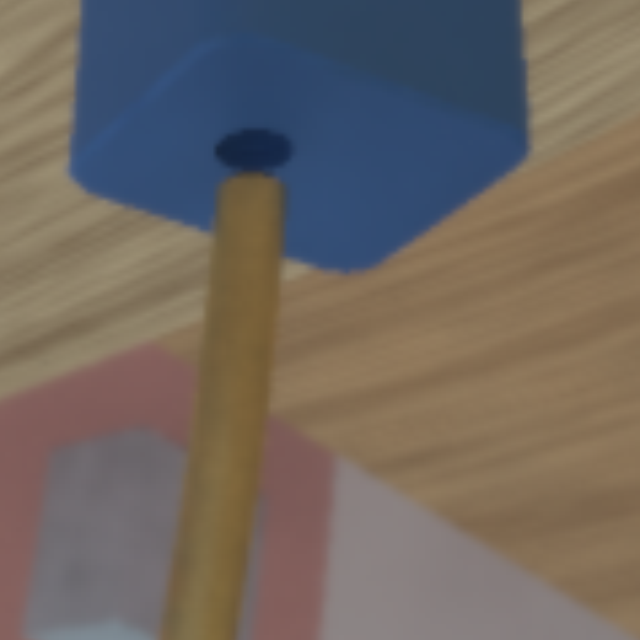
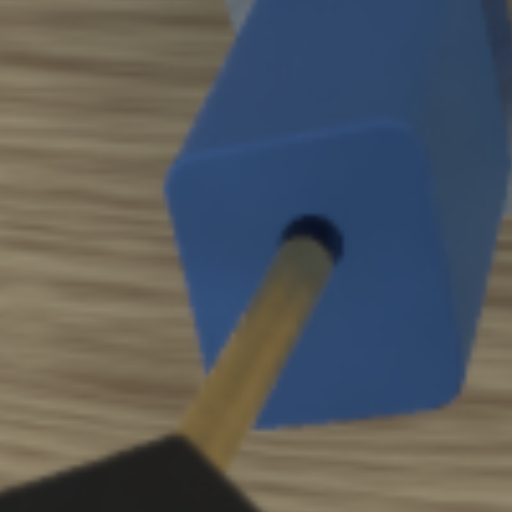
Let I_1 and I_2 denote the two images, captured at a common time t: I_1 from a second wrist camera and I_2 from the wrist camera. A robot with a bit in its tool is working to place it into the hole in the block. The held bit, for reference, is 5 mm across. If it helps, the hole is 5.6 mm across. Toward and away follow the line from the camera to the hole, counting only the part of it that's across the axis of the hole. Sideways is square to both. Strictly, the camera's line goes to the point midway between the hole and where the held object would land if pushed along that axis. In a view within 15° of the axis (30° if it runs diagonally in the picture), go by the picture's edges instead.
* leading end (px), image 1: [252, 184]
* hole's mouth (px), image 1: [254, 150]
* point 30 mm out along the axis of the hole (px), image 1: [222, 586]
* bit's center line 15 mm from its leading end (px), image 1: [231, 402]
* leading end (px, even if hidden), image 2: [305, 260]
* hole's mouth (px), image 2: [311, 245]
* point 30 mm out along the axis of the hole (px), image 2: [219, 467]
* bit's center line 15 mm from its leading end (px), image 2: [246, 370]
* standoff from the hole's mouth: 2.6 mm
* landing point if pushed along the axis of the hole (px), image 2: [311, 244]
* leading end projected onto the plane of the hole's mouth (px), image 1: [254, 150]

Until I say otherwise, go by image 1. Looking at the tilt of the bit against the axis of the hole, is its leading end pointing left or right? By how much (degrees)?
2° right

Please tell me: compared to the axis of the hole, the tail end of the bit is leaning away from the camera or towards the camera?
away

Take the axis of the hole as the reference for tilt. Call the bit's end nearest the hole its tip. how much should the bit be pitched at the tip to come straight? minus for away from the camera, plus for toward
-5°
